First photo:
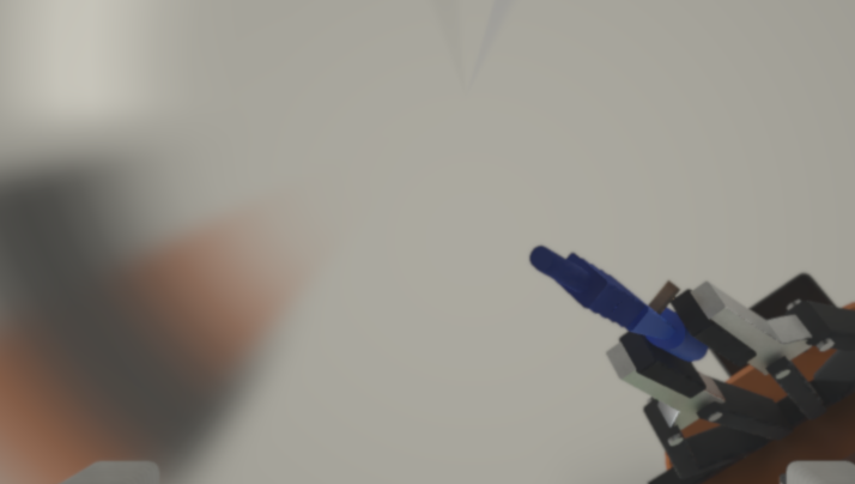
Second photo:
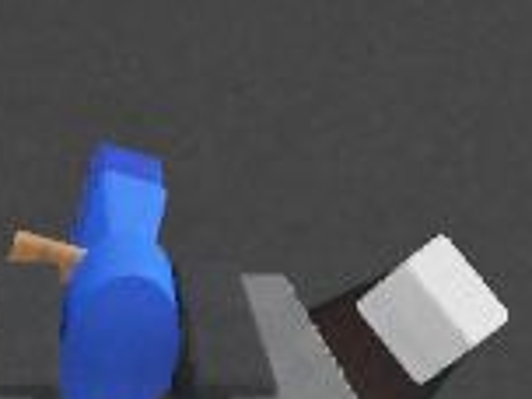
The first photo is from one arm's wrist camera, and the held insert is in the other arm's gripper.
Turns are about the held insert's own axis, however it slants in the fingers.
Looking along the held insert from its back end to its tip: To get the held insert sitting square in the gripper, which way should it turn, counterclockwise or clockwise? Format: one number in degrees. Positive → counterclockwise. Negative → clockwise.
16

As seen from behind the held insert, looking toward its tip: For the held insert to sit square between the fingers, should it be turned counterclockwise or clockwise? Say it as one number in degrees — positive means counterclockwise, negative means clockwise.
16

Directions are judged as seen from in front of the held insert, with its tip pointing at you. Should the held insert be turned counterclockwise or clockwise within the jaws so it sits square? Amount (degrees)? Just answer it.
16° clockwise

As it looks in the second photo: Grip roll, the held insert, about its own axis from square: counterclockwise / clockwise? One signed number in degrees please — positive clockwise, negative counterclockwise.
16
